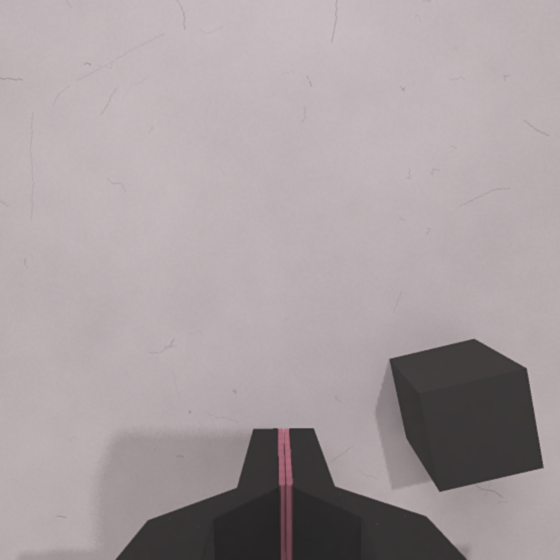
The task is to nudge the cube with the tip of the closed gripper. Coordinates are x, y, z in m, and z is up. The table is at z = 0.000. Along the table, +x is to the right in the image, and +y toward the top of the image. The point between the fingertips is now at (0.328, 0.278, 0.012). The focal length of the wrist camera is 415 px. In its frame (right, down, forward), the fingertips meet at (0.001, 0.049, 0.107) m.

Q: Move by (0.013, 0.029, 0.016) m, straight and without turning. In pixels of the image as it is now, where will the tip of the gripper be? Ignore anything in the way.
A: (346, 387)

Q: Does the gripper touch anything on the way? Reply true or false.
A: false
